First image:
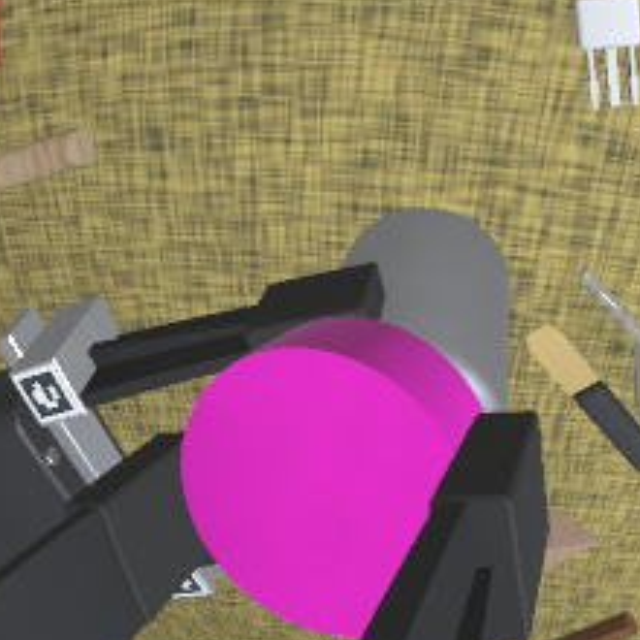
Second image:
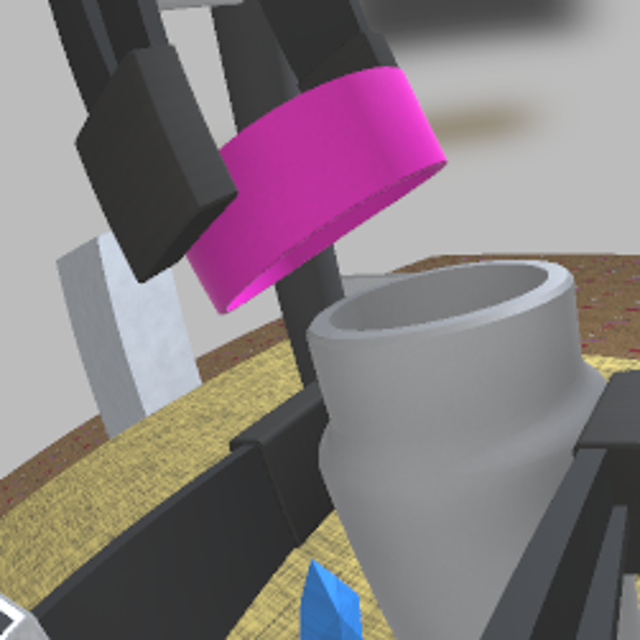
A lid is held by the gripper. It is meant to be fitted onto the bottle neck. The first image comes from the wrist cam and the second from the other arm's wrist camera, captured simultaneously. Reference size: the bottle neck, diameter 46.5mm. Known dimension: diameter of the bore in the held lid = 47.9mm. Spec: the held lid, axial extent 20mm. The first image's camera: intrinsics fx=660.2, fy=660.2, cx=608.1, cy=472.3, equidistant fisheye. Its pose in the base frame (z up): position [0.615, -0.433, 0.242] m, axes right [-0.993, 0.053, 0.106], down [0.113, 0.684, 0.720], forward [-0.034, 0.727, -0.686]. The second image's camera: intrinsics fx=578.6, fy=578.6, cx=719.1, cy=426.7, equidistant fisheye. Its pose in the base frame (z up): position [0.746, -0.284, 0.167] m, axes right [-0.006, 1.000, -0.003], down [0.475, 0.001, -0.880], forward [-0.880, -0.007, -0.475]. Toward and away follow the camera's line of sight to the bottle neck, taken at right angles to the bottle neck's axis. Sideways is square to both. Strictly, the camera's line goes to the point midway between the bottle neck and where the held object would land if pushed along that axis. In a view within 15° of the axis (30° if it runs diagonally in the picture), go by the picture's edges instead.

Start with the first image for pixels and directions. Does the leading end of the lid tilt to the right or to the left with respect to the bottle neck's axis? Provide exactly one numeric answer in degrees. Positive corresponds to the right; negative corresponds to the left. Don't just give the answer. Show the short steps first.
Leading end at [358, 455]
10 mm back along its center line: [337, 480]
If it were straight, that would be at [349, 496]
The difference has a component of 13.8 px to the left
At about 5.8 px/mm, that's 13.8 / 5.8 = 2.4 mm
Its tail end leans asin(2.4 / 10) = 14° that way, so its leading end points to the right
Answer: 14
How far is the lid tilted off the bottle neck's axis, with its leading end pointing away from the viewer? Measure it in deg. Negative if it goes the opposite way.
16
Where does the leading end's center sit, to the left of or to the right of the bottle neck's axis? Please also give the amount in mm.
6.1 mm left
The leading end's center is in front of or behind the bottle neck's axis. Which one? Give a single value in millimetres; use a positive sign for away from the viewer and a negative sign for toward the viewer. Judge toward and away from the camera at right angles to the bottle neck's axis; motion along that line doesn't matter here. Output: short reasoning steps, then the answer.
The first image: leading end at [358, 455], bottle neck at [380, 497]
The second image: leading end at [332, 235], bottle neck at [437, 291]
Let g be the gap along the axis, d the offset away from the first image's camera, and s the offset to the right in the first image
s ≈ -6.1 mm
In the first image it looks -6.8 mm out along the axis: 0.75 g + 0.66 d + 0.02 s = -6.8
In the second image it looks 14.8 mm out along the axis: 0.98 g - 0.17 d + 0.12 s = 14.8
Solving: g = 11.8 mm, d = -23.5 mm
Answer: -23.5
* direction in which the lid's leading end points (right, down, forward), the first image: [0.01, -0.43, 0.90]
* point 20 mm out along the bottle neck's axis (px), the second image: [421, 172]
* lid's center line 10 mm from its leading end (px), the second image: [307, 190]
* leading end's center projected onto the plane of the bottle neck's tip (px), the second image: [343, 296]
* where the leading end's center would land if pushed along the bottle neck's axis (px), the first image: [368, 412]
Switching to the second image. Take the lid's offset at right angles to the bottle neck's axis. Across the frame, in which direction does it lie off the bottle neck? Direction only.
left
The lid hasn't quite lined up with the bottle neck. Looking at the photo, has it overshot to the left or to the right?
It has overshot to the left.
